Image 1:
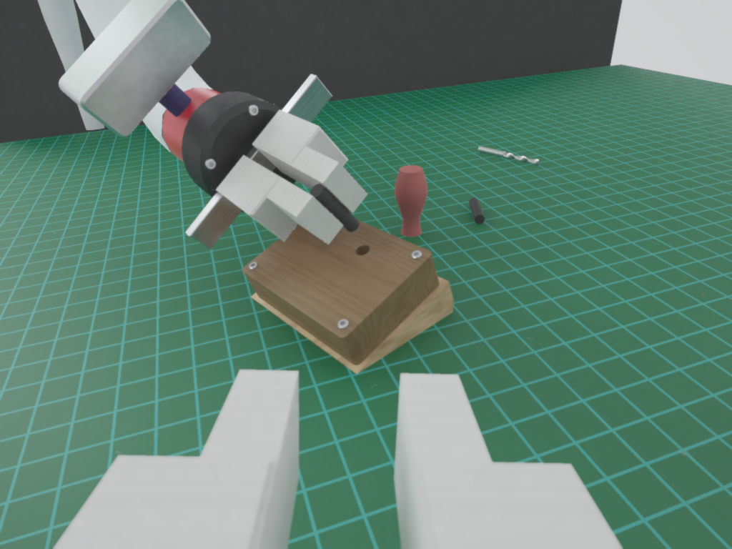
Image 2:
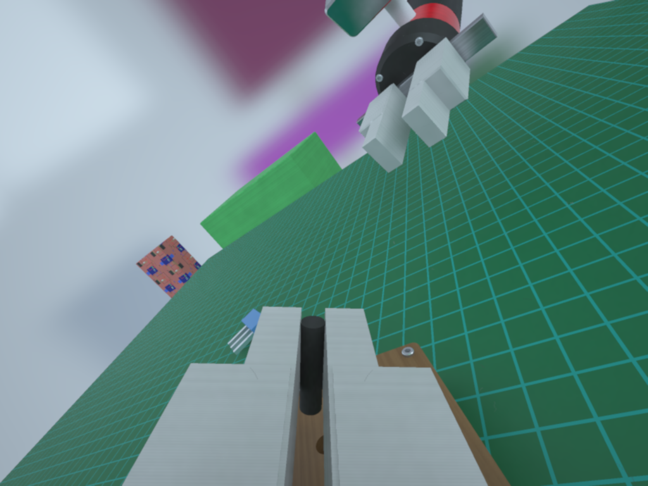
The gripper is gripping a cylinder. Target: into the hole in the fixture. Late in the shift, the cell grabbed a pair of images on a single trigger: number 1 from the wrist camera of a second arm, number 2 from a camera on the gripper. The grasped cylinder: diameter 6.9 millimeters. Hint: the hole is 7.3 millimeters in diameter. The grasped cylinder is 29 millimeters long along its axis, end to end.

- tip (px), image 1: [353, 225]
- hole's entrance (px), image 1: [362, 250]
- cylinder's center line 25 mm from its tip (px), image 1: [322, 196]
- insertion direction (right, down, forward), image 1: [0.28, 0.69, 0.66]
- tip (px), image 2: [310, 406]
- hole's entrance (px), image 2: [326, 443]
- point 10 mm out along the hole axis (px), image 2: [316, 420]
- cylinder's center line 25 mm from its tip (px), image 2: [312, 335]
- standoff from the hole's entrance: 16 mm
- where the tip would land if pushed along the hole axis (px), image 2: [326, 443]
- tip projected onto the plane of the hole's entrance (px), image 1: [362, 250]

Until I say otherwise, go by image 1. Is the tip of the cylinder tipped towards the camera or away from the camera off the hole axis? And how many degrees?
away, 10 deg

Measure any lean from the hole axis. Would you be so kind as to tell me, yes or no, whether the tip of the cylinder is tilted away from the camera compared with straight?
Yes

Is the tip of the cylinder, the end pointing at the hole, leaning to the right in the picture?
Yes

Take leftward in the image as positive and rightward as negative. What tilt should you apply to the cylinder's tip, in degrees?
18°
